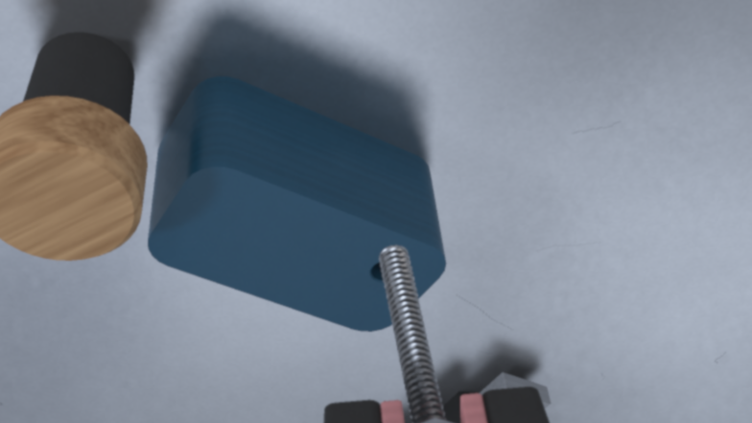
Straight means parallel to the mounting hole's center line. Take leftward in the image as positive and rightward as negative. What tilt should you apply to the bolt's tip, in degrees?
-4°
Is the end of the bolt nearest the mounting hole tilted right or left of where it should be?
left
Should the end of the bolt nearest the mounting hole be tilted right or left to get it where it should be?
right
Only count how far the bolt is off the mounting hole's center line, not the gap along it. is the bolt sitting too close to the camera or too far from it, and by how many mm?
too close to the camera, 23 mm
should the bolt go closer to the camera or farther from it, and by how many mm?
farther from the camera, 23 mm
